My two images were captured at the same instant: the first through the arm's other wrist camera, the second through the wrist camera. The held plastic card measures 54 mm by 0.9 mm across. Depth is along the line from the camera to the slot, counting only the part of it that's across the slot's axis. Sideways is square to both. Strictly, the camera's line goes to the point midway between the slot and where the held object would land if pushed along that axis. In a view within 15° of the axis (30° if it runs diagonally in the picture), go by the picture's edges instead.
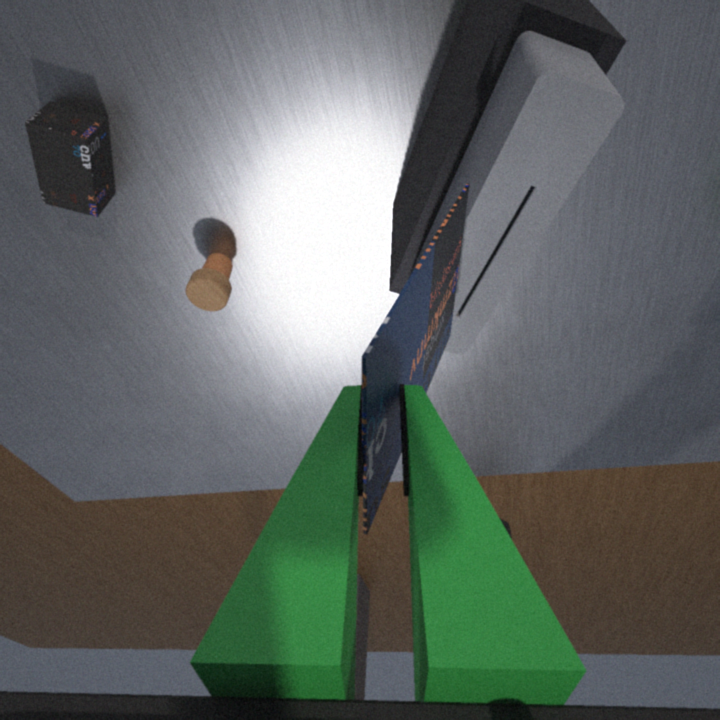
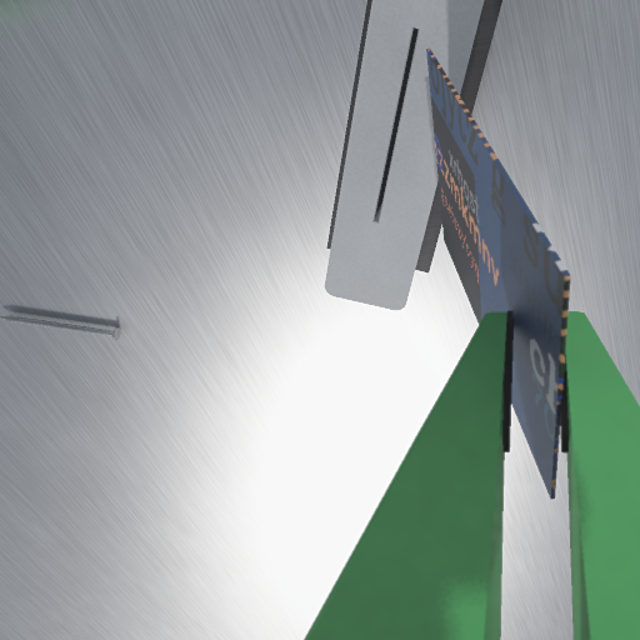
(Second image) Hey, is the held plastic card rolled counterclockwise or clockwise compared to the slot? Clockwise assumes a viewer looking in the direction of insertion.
Counterclockwise
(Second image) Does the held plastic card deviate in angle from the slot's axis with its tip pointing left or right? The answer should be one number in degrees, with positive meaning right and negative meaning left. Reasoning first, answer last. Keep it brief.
Tip at (437, 154)
50 mm back along its center line: (494, 272)
If it were straight, that would be at (416, 252)
The difference has a component of 81.6 px right
At about 5.11 px/mm, that's 81.6 / 5.11 = 16.0 mm
Its back end leans asin(16.0 / 50) = 19° that way, so its tip points left
=> -19
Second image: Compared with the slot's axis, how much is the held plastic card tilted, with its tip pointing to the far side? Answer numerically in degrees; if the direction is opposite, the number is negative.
-1
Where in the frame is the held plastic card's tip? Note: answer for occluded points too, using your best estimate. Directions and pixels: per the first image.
(457, 267)
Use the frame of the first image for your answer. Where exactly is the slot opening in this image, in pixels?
(491, 259)
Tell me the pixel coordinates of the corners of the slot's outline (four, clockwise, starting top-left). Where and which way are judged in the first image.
(529, 189), (533, 190), (460, 315), (457, 314)
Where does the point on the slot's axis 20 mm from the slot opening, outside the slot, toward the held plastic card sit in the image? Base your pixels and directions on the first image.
(498, 297)
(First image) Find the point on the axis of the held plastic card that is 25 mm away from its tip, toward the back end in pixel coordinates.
(438, 307)
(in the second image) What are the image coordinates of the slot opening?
(394, 133)
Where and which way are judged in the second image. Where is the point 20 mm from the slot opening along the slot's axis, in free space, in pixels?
(382, 162)
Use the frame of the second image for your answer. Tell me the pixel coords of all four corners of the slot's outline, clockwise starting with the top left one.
(412, 32), (417, 33), (378, 219), (374, 218)
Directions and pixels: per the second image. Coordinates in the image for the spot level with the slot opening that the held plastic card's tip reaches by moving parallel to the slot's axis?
(440, 142)
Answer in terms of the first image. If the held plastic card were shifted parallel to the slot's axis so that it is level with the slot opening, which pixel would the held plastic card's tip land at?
(456, 252)
